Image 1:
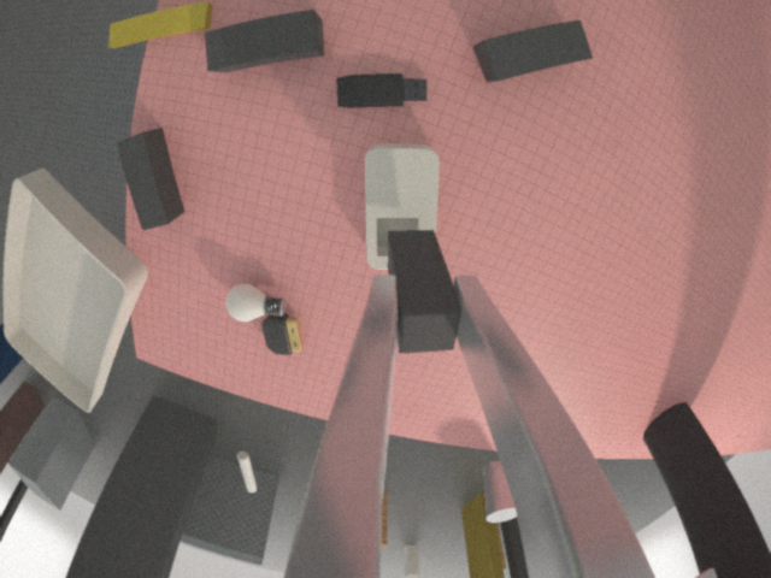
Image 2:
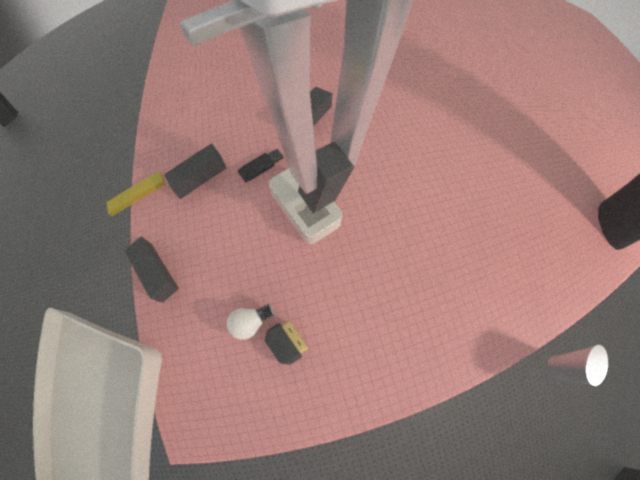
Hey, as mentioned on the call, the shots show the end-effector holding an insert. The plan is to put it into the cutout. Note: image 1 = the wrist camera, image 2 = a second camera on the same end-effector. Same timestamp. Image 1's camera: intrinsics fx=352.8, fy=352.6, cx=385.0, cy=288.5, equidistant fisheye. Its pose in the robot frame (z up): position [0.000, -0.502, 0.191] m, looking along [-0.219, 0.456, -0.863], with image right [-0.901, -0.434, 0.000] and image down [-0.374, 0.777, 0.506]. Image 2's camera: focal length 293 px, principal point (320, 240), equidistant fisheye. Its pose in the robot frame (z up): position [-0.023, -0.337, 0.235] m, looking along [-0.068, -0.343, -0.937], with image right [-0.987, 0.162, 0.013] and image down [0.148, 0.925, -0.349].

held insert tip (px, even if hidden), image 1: (409, 248)
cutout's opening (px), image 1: (397, 237)
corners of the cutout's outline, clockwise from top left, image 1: (376, 217), (418, 218), (417, 256), (376, 256)
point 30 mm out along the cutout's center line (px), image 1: (399, 262)
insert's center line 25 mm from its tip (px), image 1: (417, 280)
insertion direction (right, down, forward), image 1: [0.00, -0.51, 0.86]
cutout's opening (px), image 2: (311, 210)
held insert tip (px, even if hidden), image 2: (316, 196)
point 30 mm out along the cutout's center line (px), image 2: (311, 192)
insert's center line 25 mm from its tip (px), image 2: (322, 182)
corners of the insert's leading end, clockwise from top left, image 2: (299, 192), (319, 181), (333, 200), (313, 212)
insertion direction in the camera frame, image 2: [-0.01, 0.35, 0.94]
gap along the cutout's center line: 16.9 mm
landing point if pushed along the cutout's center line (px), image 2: (316, 206)
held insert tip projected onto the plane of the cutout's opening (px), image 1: (407, 235)
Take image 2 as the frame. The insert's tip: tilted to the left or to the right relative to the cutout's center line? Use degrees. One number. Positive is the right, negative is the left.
-8.9
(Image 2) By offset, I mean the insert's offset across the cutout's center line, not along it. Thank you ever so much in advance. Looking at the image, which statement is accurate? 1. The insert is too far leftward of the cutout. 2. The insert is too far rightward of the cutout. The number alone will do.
2
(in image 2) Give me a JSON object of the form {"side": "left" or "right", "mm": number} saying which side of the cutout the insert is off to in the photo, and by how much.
{"side": "right", "mm": 3.8}
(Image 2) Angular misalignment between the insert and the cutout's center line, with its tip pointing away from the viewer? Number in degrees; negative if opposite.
+5.4
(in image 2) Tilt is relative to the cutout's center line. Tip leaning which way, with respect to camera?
Away from the camera.
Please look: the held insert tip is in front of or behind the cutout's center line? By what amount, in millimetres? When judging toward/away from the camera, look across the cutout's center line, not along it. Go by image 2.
4.1 mm behind
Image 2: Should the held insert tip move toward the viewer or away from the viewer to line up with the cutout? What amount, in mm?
4.1 mm toward
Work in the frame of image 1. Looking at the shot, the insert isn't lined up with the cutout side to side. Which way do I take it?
Left
